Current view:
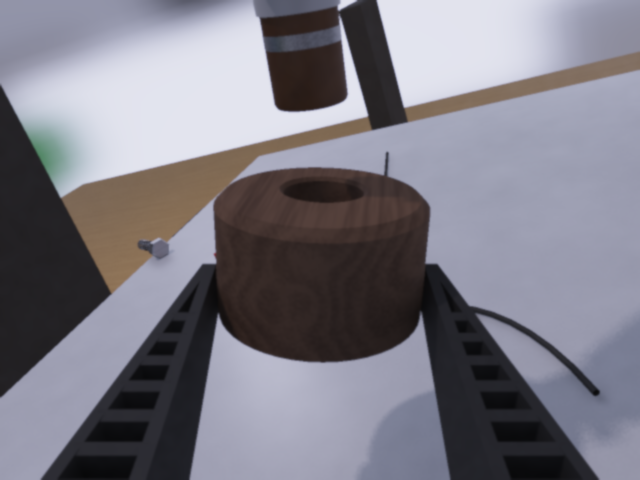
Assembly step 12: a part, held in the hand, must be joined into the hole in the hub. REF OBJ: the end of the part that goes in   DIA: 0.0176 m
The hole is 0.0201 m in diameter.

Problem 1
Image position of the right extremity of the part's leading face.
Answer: (346, 97)
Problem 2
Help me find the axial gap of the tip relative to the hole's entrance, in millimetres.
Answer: 20.8
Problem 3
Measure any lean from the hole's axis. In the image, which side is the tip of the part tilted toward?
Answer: Right
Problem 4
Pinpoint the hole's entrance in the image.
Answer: (323, 188)
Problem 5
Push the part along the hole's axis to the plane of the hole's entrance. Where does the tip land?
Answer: (310, 187)
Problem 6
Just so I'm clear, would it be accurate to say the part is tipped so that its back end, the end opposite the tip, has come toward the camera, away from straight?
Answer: Yes
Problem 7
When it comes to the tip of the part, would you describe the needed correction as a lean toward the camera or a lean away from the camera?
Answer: Toward
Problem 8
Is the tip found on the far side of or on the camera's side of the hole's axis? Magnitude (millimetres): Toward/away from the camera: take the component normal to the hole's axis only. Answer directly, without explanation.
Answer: 0.9 mm to the far side
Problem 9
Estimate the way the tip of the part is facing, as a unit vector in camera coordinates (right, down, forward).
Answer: [0.14, 0.89, 0.44]
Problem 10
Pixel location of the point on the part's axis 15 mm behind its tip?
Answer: (302, 35)
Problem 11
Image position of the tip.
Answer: (311, 102)
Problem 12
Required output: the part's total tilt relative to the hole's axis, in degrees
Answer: 10
